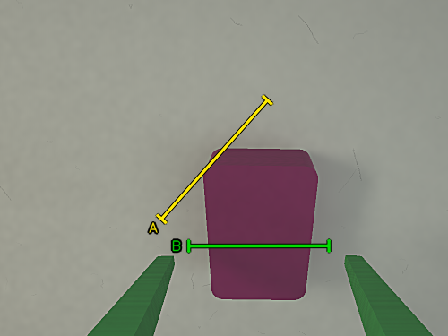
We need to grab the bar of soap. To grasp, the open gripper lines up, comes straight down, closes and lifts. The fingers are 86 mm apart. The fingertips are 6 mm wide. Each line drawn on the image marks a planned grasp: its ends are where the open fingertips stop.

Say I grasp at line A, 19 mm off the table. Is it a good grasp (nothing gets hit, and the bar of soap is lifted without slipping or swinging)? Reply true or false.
false
